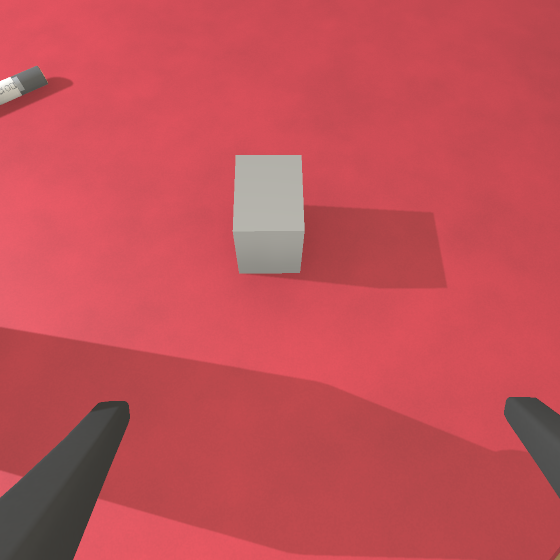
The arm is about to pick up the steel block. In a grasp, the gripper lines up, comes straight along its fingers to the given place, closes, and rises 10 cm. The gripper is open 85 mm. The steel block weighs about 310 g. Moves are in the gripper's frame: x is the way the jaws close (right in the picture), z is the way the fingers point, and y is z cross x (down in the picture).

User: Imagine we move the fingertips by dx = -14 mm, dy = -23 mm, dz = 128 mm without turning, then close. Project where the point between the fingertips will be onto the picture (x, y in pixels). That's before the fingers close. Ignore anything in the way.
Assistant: [263, 207]

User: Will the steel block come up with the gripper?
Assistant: Yes.

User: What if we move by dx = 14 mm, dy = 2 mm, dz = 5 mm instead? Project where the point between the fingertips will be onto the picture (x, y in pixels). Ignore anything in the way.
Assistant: [373, 403]

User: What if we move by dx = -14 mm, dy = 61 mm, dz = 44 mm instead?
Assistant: [263, 483]

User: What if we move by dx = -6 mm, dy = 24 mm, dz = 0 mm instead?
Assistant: [291, 492]

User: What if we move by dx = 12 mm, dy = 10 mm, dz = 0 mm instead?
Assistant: [366, 445]
